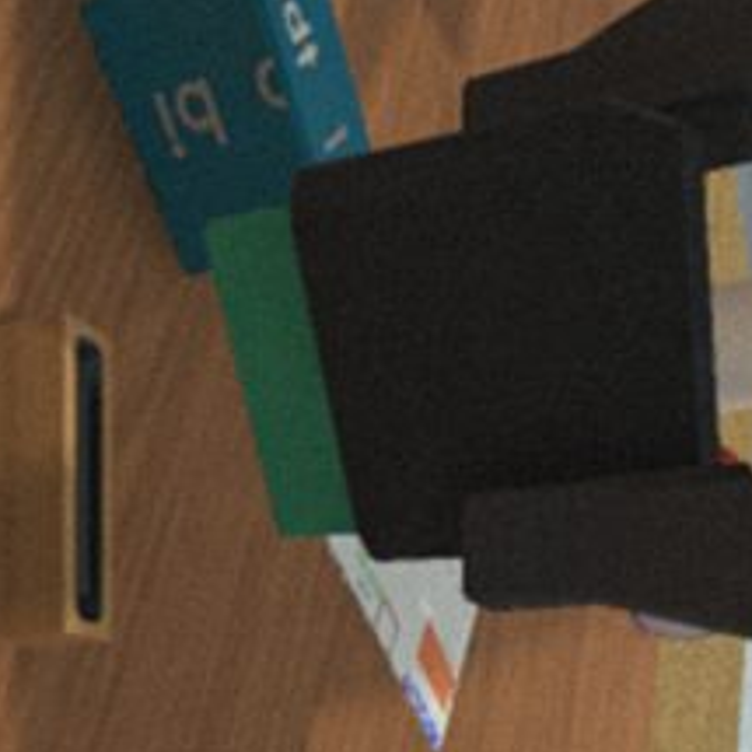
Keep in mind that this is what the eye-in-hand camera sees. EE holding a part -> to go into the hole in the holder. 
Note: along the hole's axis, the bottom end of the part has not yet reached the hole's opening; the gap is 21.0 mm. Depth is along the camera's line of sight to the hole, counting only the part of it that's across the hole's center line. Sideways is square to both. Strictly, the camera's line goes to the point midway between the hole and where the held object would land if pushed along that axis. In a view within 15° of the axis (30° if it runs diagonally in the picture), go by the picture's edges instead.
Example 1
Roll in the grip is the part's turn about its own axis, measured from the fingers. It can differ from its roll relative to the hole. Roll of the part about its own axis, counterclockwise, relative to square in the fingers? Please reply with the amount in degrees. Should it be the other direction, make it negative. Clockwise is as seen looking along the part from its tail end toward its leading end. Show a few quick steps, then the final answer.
Across its leading end, its midline runs from (211, 221) to (288, 535)
Square in the fingers, that would run from (258, 233) to (245, 542)
So it's rolled about 31° counterclockwise
Final answer: 31
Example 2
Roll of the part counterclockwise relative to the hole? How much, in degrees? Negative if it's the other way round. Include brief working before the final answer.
Across its leading end, its midline runs from (211, 221) to (288, 535)
Matched to the hole, that would run from (258, 233) to (245, 542)
So it's rolled about 31° counterclockwise
Final answer: 31
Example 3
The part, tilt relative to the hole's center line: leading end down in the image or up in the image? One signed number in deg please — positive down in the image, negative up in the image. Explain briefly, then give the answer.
Leading end at (252, 388)
30 mm back along its center line: (553, 349)
If it were straight, that would be at (557, 335)
The difference has a component of 13.5 px down in the image
At about 12.63 px/mm, that's 13.5 / 12.63 = 1.1 mm
Its tail end leans asin(1.1 / 30) = 2° that way, so its leading end points up in the image
Final answer: -2
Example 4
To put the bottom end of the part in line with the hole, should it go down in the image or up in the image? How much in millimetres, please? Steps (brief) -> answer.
Leading end at (252, 388), hole at (89, 480)
Gap along the axis ≈ 21.0 mm
Pushed straight in, it lands at (77, 418)
Its miss has a component of 63.1 px up in the image
Scale that way ≈ 10.17 px/mm
Offset = 63.1 / 10.17 = 6.2 mm
Final answer: down, 6.2 mm
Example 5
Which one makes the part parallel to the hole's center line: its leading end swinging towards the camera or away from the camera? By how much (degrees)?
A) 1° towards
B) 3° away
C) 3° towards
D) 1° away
C
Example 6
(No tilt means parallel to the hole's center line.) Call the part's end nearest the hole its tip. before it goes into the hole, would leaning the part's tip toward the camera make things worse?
no
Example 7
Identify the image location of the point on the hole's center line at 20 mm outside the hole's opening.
(253, 456)
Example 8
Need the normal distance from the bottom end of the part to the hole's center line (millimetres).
6.2 mm
